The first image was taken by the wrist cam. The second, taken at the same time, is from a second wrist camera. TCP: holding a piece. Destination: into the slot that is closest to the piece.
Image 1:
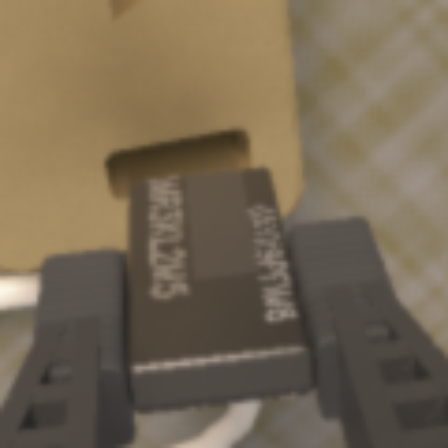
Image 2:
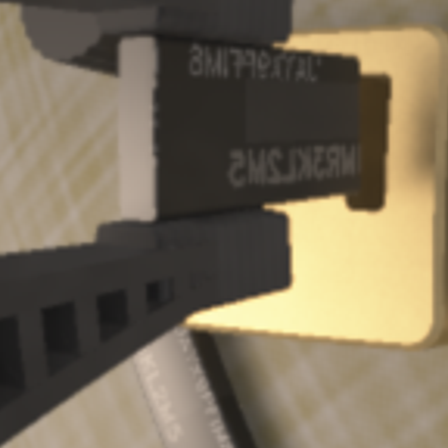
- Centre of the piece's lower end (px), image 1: [201, 194]
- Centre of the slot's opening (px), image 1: [179, 164]
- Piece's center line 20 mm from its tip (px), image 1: [208, 262]
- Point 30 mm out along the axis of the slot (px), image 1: [214, 259]
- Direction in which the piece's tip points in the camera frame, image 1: [-0.04, -0.49, 0.87]
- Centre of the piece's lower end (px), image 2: [342, 124]
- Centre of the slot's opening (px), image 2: [367, 142]
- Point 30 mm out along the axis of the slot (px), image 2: [261, 119]
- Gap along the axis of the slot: 9.5 mm
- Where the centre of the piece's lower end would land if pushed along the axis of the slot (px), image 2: [372, 131]
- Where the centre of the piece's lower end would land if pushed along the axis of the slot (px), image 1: [190, 167]
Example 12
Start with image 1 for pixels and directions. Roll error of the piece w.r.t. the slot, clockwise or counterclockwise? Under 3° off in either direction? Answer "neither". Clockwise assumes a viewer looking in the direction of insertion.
neither
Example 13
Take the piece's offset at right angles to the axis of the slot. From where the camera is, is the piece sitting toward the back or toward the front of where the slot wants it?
back
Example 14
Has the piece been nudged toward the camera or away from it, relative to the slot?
Away from it
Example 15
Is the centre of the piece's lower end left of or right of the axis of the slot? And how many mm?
1.5 mm right
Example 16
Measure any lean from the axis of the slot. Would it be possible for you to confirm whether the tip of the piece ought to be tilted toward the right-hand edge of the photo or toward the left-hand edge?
It ought to be tilted toward the left-hand edge.
